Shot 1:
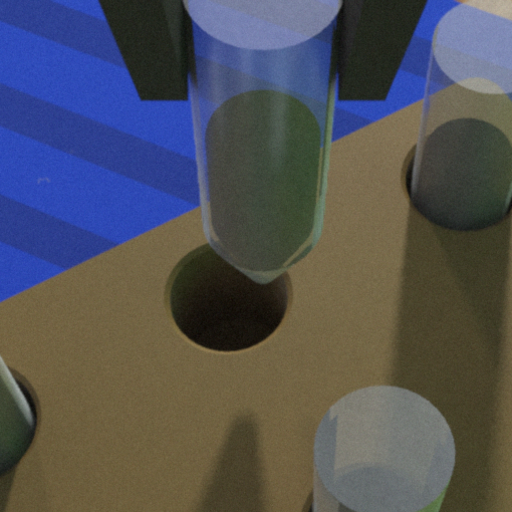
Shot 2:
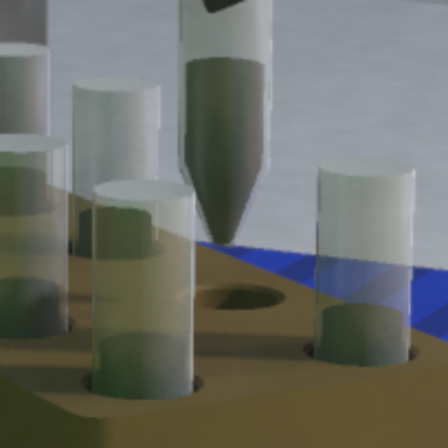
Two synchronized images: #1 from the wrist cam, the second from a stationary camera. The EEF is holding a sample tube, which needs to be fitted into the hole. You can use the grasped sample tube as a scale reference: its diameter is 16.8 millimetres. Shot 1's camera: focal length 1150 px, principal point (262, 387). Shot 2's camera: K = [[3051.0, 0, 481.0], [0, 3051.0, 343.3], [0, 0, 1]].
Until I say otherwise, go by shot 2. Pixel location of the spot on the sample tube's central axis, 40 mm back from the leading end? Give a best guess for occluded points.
(225, 32)
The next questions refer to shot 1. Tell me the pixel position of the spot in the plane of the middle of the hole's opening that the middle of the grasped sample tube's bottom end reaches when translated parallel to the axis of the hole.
(265, 305)
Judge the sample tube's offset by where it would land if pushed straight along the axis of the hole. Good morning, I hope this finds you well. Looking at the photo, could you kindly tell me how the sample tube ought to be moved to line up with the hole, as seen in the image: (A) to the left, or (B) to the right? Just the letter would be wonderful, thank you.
A
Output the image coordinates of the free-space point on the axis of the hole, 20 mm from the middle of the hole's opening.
(219, 230)
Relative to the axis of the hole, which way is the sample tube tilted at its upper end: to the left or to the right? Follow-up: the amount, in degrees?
Right, 2 degrees
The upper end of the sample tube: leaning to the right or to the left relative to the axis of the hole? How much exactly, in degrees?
Right, 2 degrees
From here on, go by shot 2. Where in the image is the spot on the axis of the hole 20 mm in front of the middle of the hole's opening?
(232, 192)
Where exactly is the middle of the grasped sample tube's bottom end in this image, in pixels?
(222, 245)
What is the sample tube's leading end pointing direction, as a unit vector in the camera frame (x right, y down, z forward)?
[-0.04, 0.96, 0.29]
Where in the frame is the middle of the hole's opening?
(230, 296)
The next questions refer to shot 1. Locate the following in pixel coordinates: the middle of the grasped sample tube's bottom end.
(262, 271)
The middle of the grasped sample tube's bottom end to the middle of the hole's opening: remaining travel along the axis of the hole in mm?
11.2 mm
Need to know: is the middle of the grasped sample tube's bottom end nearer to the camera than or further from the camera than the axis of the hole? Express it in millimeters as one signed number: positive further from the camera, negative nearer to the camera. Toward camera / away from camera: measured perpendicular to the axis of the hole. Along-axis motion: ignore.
-2.5
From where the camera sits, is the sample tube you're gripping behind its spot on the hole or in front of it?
In front
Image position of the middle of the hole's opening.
(228, 295)
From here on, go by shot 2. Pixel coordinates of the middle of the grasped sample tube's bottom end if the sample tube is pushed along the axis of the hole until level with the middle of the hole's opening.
(221, 304)
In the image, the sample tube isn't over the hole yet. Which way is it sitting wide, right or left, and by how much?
Left, 1.7 mm
